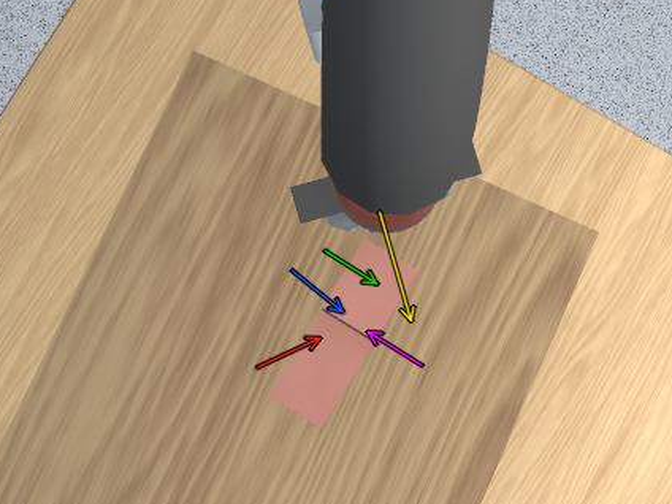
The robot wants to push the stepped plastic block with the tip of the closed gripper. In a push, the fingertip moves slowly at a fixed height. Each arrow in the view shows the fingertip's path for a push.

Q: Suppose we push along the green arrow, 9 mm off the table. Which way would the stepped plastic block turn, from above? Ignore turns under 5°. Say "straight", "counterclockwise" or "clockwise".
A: clockwise
